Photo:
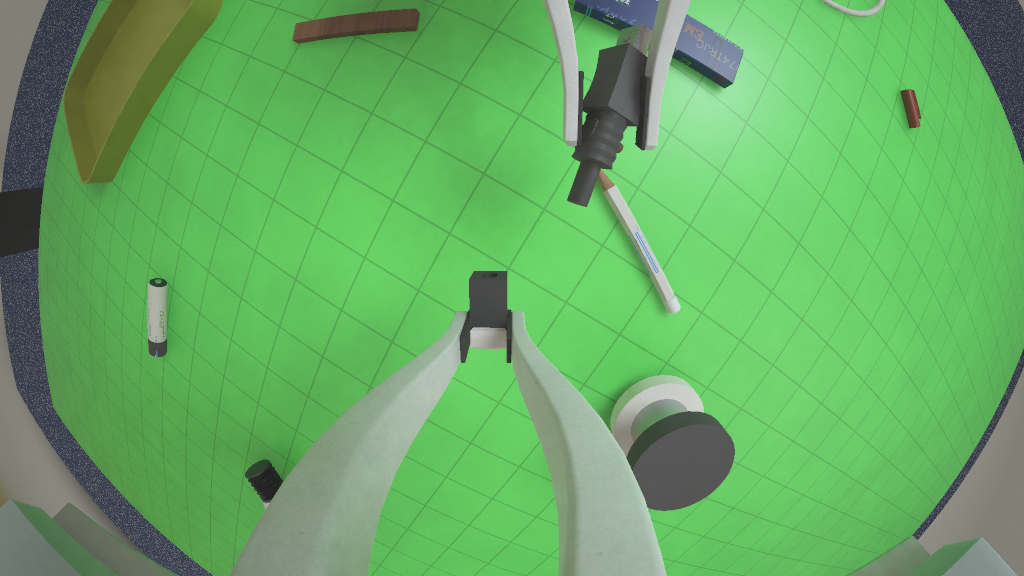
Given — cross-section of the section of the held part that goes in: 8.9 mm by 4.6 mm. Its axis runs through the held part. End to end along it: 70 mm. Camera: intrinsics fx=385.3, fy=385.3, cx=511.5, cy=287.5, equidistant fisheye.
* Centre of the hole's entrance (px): (489, 275)
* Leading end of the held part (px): (576, 203)
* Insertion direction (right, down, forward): [0.00, 0.98, 0.21]
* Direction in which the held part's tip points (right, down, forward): [-0.34, 0.92, 0.18]
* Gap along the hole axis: 24 mm
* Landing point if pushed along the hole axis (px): (575, 275)
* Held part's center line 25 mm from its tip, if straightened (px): (576, 130)
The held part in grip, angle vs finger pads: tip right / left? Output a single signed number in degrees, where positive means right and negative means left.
-20
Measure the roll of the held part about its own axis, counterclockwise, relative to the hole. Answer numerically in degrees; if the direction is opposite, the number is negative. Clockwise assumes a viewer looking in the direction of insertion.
28
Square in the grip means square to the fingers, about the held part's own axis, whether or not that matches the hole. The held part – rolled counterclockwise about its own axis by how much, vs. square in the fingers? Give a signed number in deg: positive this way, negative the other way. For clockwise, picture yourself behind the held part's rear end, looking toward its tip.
31
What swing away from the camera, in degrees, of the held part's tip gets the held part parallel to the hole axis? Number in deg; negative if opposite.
2
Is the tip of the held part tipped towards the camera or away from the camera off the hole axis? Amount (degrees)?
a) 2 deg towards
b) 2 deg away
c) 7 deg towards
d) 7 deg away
a
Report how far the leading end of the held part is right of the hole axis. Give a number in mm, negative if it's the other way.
29
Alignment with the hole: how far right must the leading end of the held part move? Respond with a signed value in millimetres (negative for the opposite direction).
-29
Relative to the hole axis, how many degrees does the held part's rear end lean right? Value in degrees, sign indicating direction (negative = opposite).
20
